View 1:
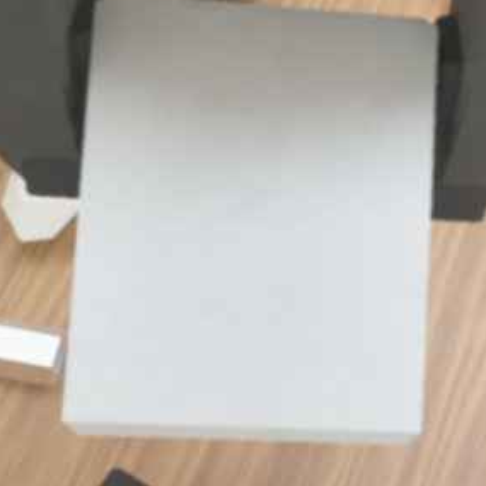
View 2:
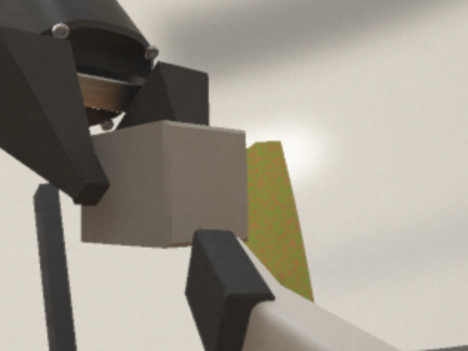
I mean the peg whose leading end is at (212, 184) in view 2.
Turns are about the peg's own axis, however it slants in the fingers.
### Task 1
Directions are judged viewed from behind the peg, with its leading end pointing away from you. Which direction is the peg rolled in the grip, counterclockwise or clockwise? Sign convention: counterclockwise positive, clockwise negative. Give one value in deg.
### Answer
-2
